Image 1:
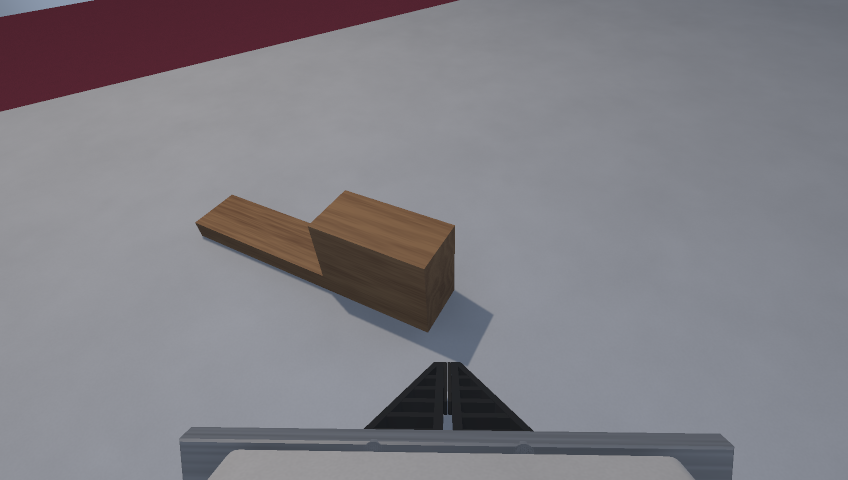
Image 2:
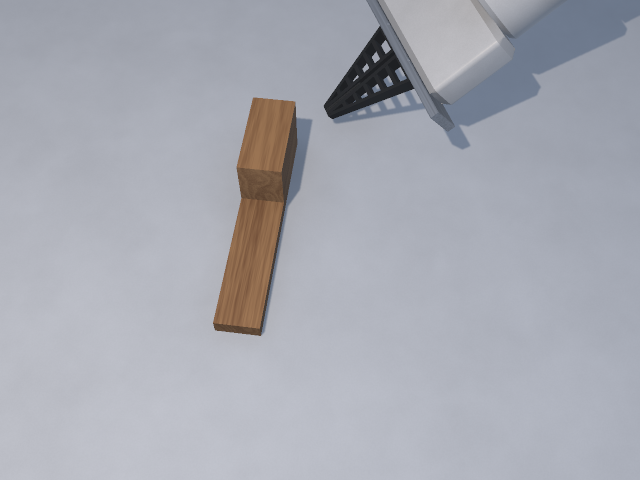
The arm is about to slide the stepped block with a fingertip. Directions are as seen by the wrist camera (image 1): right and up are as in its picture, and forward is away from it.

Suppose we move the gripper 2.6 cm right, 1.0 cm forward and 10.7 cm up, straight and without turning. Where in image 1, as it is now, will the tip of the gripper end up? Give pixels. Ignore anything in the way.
(508, 99)

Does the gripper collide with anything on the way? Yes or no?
No

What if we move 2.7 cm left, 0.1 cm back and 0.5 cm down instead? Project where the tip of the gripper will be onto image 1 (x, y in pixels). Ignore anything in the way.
(377, 381)
